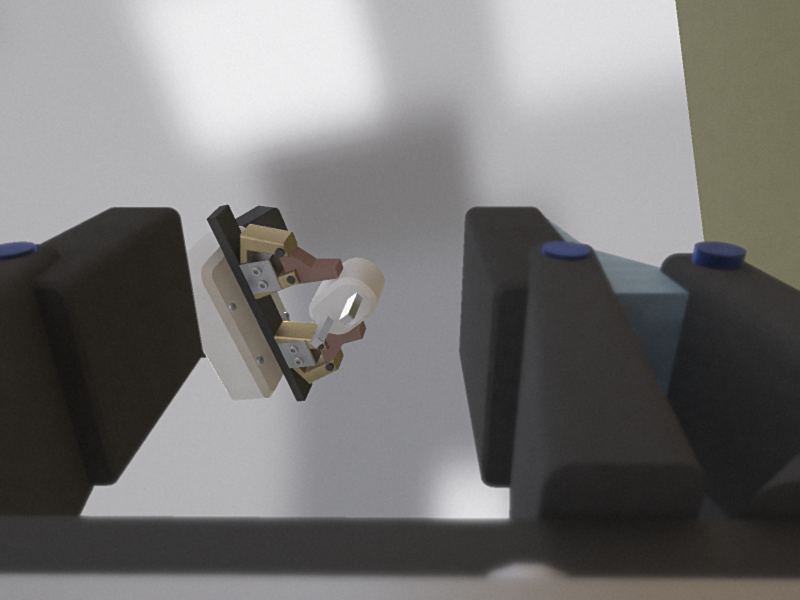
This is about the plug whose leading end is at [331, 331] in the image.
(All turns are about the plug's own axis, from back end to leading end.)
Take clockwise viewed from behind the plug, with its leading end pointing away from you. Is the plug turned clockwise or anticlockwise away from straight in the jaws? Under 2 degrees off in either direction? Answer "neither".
Clockwise

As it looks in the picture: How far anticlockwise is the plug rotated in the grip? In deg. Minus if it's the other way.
30
